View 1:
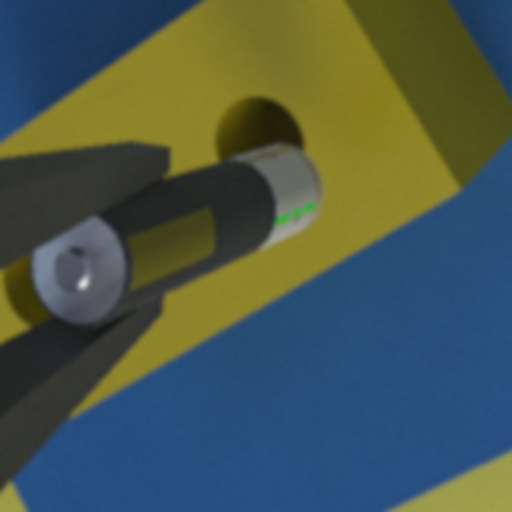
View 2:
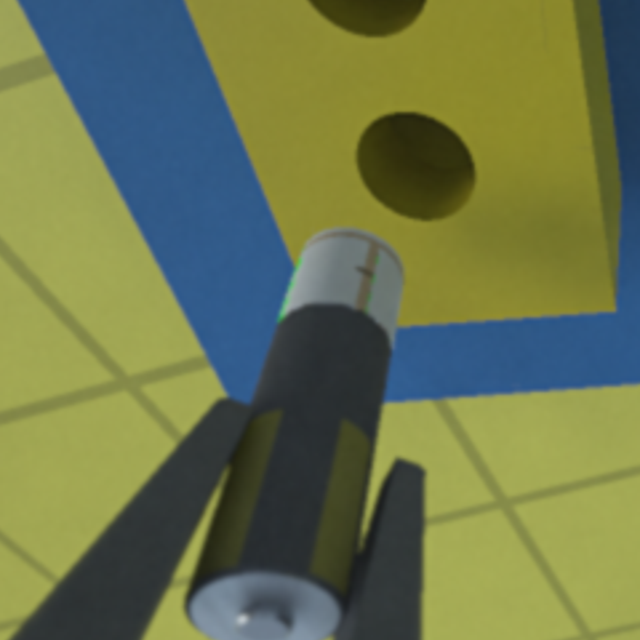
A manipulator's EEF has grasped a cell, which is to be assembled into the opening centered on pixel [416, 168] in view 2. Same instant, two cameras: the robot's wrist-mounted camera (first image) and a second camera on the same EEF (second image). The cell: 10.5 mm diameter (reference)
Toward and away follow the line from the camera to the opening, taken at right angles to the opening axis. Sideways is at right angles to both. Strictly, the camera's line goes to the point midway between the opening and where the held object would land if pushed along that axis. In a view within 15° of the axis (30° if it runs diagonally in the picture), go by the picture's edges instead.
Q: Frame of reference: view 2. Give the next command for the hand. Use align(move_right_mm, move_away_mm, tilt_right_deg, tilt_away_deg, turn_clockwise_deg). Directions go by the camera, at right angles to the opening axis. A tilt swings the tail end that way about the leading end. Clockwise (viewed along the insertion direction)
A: align(1.0, -8.6, -7, 1, 0)
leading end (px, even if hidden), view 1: (284, 188)
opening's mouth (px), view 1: (259, 145)
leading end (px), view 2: (353, 268)
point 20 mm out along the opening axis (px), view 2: (372, 255)
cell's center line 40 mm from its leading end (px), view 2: (278, 568)
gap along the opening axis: 11.1 mm
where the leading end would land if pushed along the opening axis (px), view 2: (378, 220)
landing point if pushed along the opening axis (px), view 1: (318, 164)
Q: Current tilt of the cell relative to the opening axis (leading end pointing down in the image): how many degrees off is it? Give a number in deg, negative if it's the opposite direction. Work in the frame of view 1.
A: 7
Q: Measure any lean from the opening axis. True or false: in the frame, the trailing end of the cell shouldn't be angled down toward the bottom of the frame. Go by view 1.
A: False
